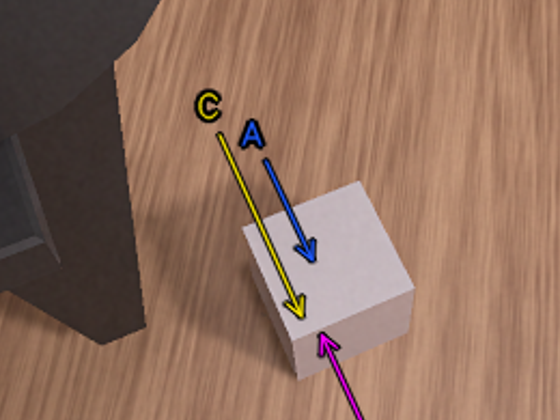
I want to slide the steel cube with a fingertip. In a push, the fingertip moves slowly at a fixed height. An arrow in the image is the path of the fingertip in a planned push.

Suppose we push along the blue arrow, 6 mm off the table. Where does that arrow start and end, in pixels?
From (265, 161) to (312, 259)

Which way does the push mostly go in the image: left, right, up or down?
down

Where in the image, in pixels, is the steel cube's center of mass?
(328, 282)

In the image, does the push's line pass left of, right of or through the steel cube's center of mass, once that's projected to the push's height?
Through it

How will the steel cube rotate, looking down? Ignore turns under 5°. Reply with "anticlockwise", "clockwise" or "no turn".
no turn
